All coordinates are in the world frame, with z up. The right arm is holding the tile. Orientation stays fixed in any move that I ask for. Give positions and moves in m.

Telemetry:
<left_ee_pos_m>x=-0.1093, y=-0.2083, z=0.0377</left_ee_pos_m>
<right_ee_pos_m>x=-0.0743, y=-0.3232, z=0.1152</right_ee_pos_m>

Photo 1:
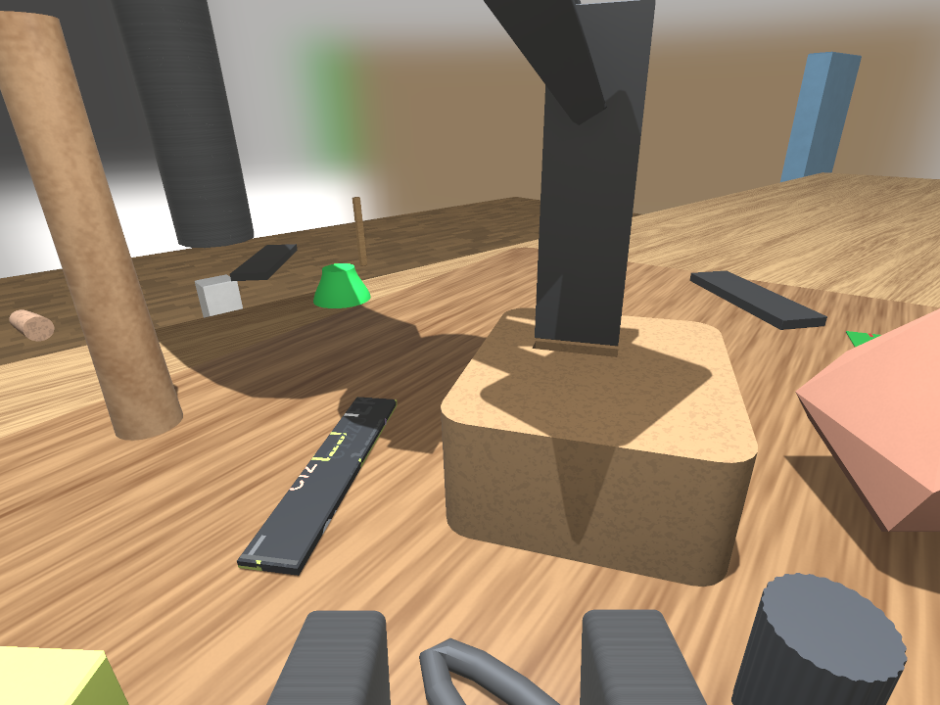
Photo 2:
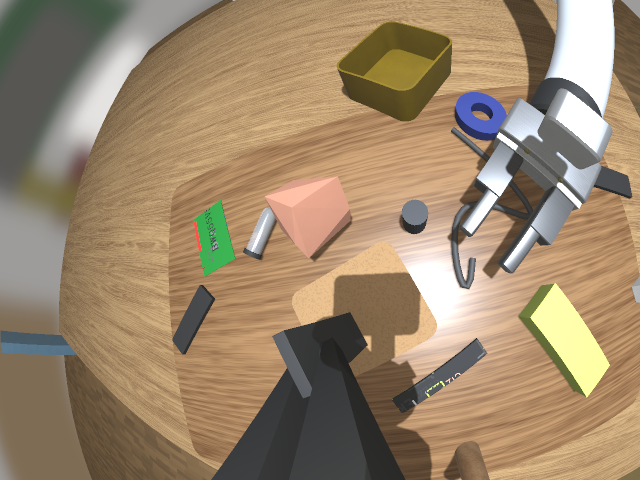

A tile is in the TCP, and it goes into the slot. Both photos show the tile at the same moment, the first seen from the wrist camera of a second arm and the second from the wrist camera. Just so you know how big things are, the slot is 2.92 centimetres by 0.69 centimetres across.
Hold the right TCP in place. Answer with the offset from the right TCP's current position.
x=0.0000, y=0.0000, z=0.0000
